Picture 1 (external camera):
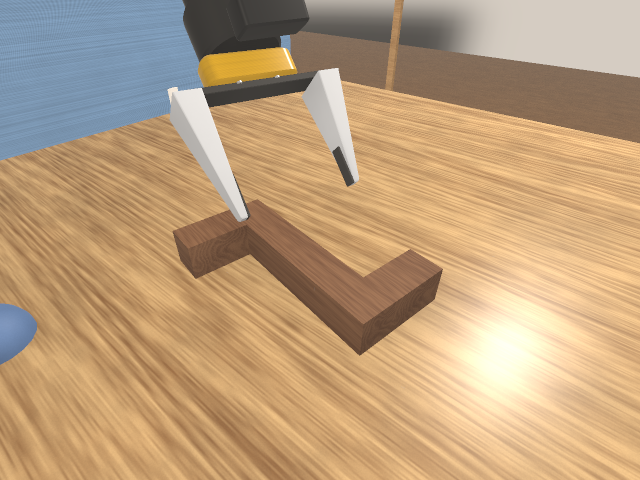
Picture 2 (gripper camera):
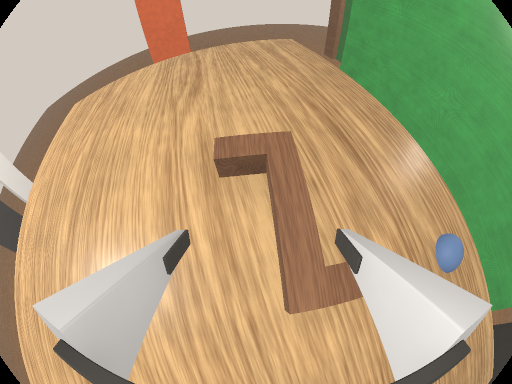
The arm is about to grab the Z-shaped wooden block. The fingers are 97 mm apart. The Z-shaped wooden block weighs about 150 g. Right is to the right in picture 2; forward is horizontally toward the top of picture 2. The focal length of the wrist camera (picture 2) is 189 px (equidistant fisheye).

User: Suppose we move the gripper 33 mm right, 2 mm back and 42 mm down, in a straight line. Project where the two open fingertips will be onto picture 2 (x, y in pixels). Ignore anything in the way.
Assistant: (244, 253) and (352, 248)

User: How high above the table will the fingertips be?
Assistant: 7 mm

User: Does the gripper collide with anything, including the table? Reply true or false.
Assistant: true
